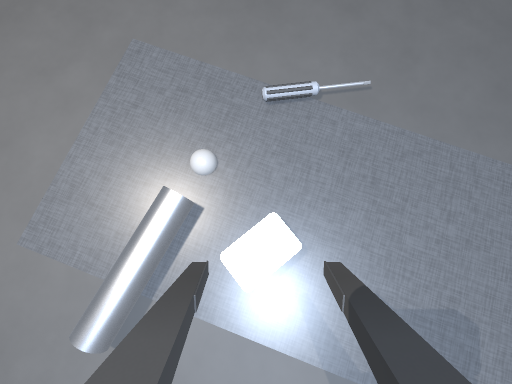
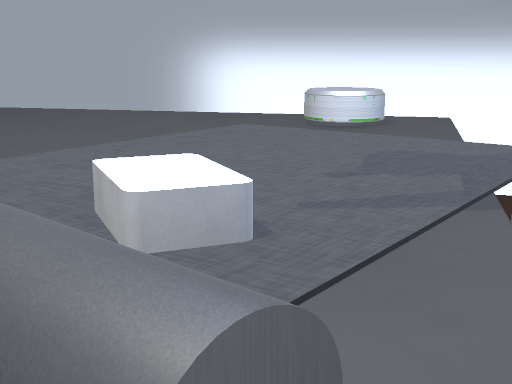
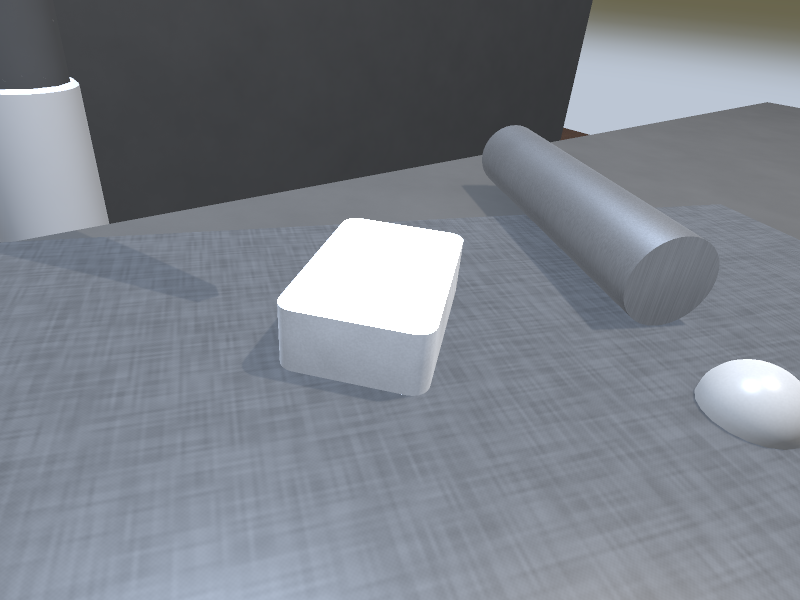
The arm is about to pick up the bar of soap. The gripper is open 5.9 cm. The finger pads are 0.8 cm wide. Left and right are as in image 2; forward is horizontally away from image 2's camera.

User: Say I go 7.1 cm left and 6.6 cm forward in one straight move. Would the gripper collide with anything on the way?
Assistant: No.
